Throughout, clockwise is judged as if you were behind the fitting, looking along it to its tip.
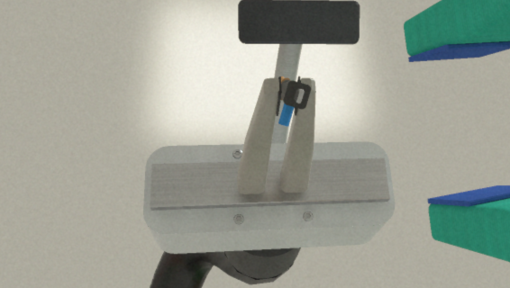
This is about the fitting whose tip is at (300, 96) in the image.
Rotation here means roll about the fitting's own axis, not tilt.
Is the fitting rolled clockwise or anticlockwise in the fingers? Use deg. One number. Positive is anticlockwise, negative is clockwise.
17
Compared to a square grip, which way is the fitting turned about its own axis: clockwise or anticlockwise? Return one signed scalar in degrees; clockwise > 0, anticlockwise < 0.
-17
